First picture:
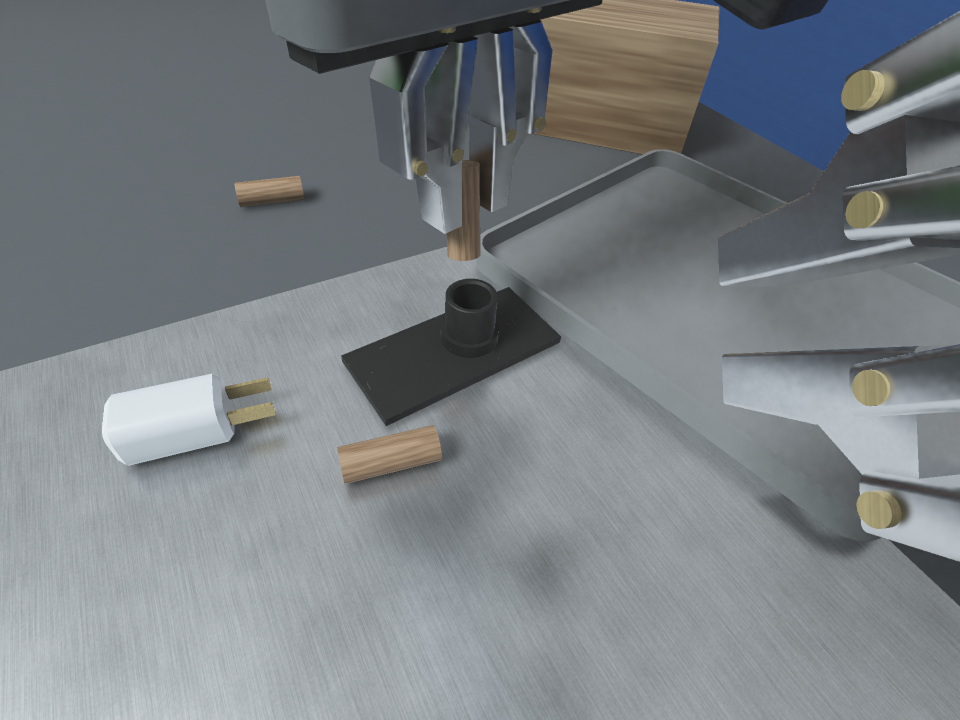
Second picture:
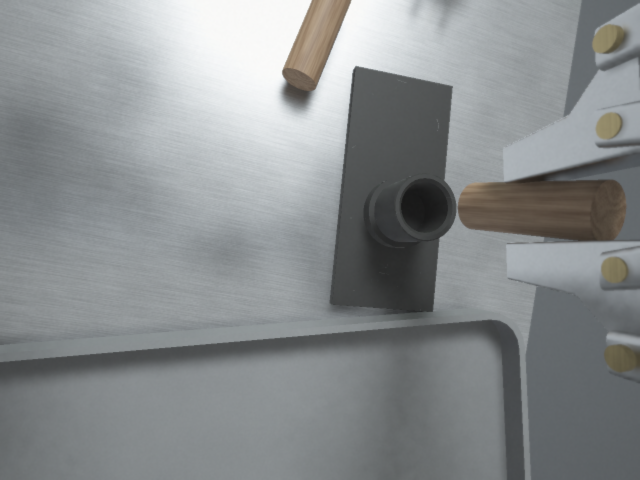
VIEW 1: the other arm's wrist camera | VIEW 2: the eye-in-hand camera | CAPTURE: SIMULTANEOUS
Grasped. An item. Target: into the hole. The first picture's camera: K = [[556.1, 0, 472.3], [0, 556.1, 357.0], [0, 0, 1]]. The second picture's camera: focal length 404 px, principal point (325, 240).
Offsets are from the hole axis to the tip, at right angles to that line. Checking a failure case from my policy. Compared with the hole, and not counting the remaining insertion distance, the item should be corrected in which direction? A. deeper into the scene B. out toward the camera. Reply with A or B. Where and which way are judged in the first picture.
B
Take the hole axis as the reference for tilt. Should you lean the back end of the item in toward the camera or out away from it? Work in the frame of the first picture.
toward
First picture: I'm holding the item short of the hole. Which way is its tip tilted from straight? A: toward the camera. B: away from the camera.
A
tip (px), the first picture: (464, 254)
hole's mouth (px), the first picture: (471, 294)
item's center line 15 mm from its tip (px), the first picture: (462, 218)
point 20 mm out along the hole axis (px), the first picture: (474, 255)
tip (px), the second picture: (474, 206)
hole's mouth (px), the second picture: (426, 207)
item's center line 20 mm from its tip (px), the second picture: (539, 208)
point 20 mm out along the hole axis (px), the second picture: (460, 199)
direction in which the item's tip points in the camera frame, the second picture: [-0.47, -0.11, 0.88]
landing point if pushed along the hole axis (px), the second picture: (447, 211)
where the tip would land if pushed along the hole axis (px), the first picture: (462, 284)
